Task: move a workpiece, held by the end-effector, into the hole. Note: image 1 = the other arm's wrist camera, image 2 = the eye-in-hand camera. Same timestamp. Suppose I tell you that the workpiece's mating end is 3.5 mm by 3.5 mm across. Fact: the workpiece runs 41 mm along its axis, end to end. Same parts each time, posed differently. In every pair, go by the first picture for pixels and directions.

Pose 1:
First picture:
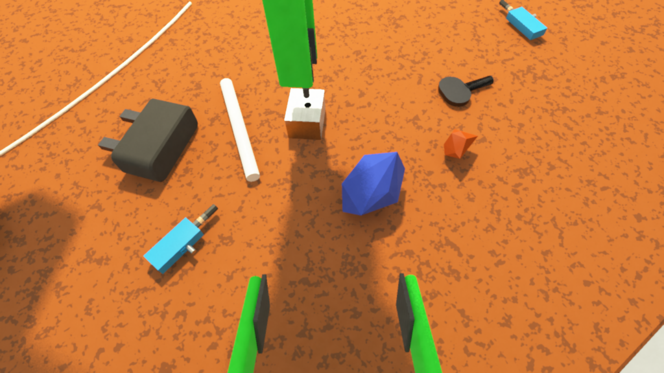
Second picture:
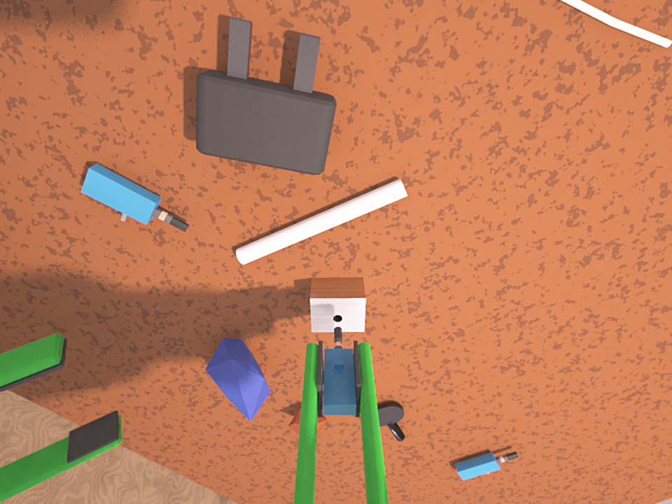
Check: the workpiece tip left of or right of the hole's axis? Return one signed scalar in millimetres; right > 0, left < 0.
0
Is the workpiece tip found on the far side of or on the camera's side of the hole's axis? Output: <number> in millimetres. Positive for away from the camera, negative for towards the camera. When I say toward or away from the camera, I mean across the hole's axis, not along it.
0
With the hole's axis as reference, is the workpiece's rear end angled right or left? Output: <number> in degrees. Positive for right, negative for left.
0
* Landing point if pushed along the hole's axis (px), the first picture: (307, 105)

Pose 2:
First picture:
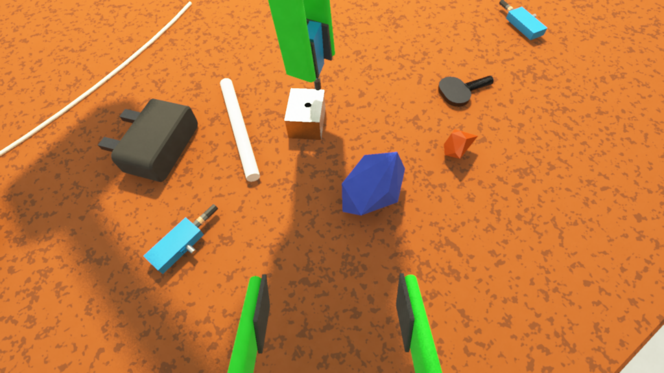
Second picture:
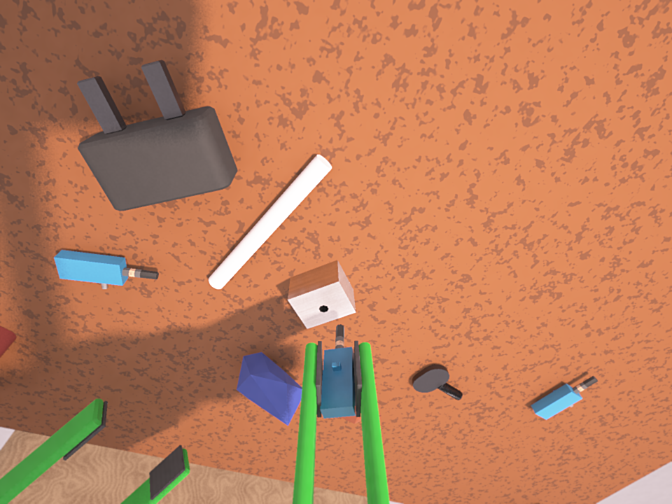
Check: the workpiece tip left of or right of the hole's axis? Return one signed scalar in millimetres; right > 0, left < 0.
7
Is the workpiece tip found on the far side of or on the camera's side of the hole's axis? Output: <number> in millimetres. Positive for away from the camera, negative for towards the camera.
4
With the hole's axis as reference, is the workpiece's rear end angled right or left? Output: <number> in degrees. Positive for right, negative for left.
-1
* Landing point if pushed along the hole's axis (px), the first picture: (318, 98)
